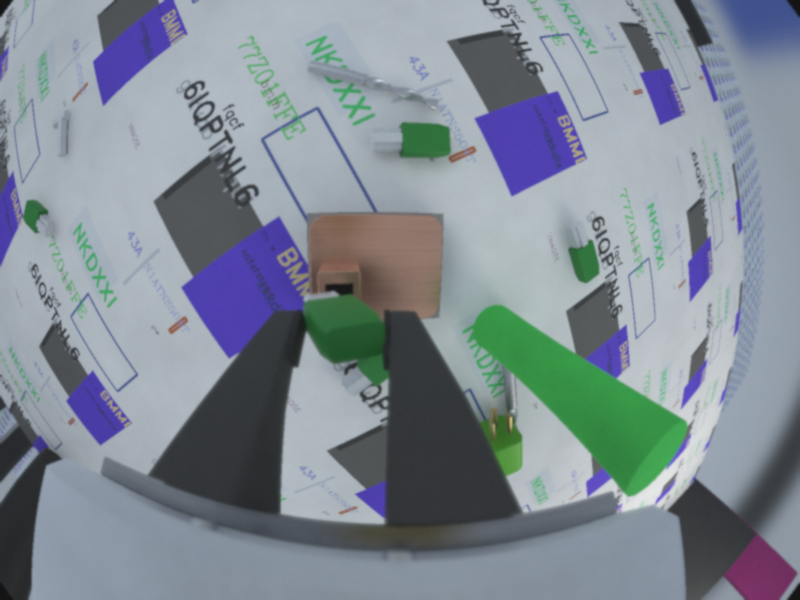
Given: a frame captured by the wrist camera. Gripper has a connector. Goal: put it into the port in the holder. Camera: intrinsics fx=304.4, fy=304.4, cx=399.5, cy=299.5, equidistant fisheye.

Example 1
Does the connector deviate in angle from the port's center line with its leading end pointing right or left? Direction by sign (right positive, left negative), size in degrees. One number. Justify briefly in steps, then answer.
Leading end at (319, 301)
30 mm back along its center line: (344, 328)
If it were straight, that would be at (312, 329)
The difference has a component of 31.8 px right
At about 3.48 px/mm, that's 31.8 / 3.48 = 9.1 mm
Its back end leans asin(9.1 / 30) = 18° that way, so its leading end points left
Final answer: -18
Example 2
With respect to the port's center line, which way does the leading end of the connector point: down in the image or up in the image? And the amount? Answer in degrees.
1° up
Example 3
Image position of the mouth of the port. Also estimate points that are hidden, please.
(339, 291)
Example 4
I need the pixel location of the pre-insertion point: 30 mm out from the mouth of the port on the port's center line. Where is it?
(338, 313)
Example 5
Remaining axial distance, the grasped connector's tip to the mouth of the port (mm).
Unclear from nearly end-on: probably 8 to 22 mm. A look from the side would settle it.
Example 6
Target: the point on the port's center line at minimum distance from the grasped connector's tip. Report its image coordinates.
(338, 299)
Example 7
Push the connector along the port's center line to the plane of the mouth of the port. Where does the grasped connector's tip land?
(322, 293)
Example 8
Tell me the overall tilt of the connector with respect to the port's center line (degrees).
18
